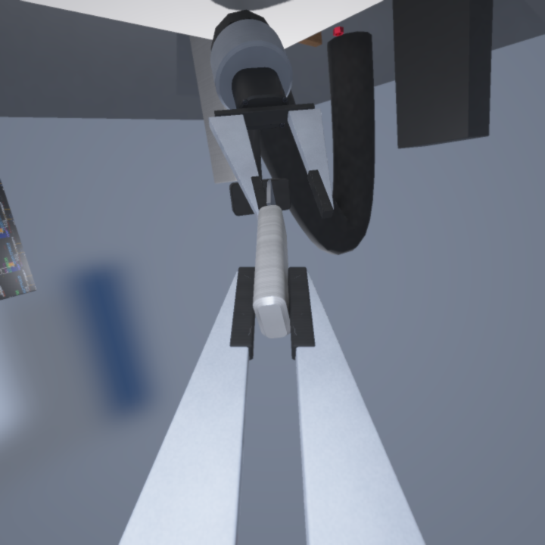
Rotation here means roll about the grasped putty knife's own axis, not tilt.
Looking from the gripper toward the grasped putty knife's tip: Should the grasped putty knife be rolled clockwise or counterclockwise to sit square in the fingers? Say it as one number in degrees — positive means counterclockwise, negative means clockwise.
-11
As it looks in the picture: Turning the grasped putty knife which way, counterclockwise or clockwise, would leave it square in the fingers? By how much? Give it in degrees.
11° clockwise
